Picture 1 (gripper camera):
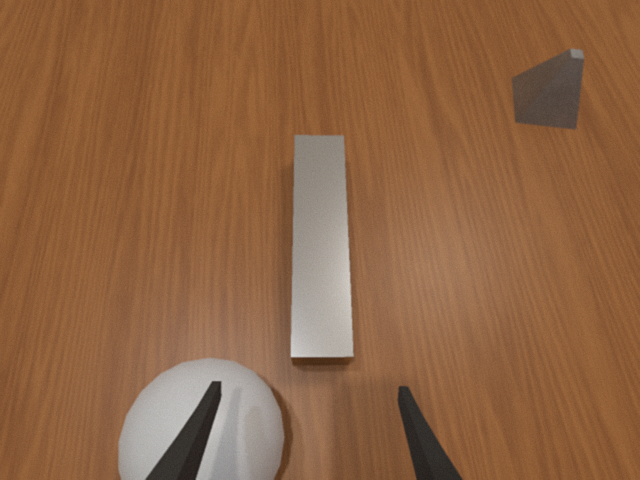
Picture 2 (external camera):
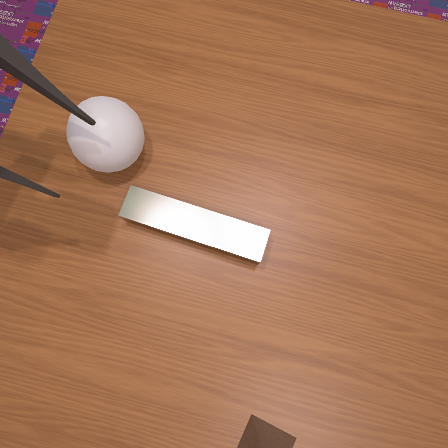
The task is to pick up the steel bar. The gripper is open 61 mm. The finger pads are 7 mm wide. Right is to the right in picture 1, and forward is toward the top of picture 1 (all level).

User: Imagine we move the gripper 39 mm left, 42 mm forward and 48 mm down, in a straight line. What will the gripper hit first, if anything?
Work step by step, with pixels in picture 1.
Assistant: Path of the gripper's tip: [310, 390] to [231, 309]
Height above the table: 95 mm to 46 mm
Nothing is in the way.
Answer: Nothing

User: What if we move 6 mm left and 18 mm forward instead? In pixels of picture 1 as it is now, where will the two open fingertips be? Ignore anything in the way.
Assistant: [209, 335] and [377, 339]

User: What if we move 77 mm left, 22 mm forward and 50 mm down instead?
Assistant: [79, 350] and [210, 354]

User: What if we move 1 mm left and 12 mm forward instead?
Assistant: [220, 353] and [391, 358]

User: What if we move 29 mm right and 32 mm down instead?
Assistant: [307, 396] and [454, 400]

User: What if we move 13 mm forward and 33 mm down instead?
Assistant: [238, 363] and [381, 367]

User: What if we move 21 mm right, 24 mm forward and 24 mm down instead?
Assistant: [288, 334] and [433, 338]

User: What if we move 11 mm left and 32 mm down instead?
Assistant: [208, 397] and [356, 401]

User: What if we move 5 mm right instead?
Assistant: [235, 388] and [411, 392]
